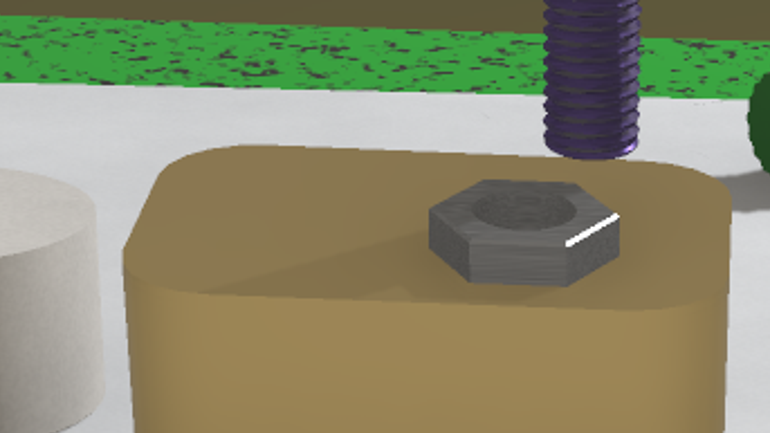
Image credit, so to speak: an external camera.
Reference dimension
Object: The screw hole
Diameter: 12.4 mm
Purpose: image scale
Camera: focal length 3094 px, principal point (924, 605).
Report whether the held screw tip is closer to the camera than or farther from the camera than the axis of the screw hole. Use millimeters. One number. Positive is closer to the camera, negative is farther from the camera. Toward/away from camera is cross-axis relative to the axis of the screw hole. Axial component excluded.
-14.7
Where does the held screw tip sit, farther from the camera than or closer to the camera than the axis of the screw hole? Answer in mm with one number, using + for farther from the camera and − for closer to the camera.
+14.7
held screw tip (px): (591, 144)
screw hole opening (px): (524, 210)
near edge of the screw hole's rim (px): (523, 230)
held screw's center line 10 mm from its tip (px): (591, 66)
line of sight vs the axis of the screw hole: 68 degrees
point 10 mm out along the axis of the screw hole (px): (524, 130)
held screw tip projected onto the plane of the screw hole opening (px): (591, 166)
